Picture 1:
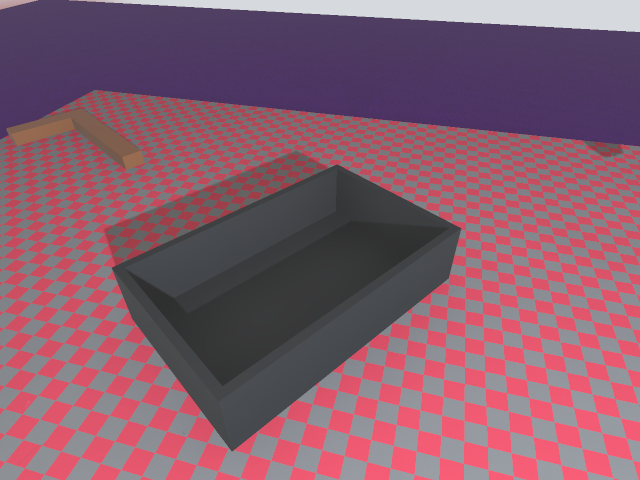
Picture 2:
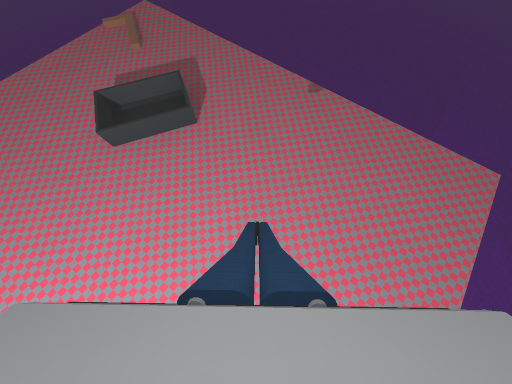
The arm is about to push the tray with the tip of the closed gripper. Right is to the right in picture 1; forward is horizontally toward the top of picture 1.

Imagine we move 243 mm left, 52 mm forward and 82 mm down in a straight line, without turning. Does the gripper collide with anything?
No.
